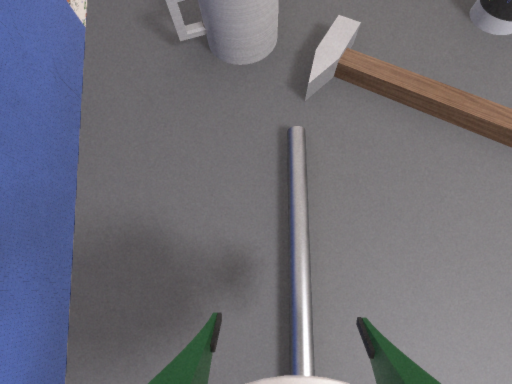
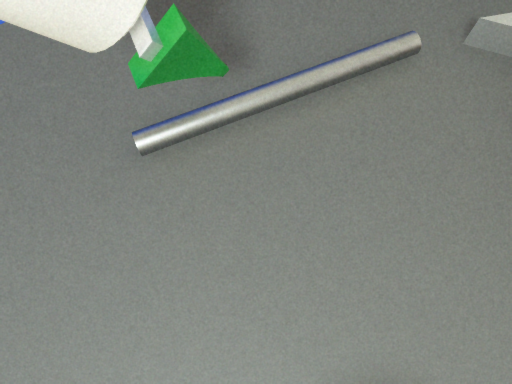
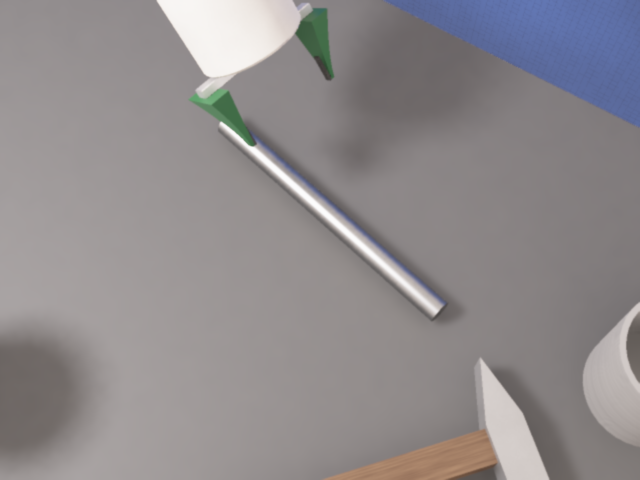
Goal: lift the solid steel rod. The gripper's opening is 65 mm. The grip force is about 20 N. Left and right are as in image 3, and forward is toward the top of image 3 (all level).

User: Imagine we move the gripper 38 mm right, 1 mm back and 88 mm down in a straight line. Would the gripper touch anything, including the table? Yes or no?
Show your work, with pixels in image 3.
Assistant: Path of the gripper's tip: [292, 111] to [348, 178]
Height above the table: 72 mm to -16 mm
After 60 mm, a finger hits the solid steel rod at [294, 185].
Answer: Yes
